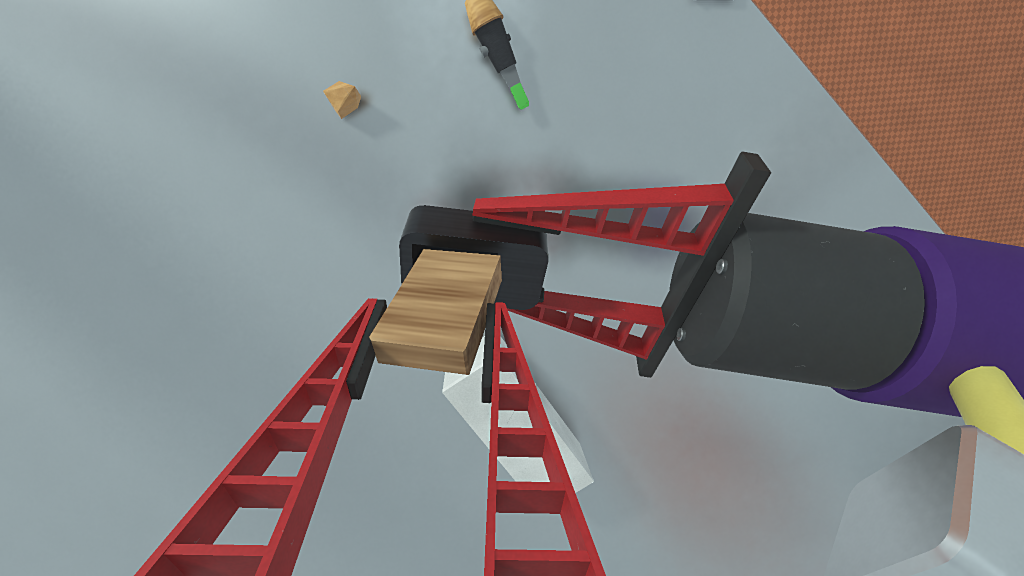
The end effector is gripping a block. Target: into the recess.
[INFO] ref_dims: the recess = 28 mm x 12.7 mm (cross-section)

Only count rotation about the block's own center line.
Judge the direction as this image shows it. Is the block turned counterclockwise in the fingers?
Yes
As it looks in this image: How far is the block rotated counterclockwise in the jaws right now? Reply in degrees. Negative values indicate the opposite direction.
5
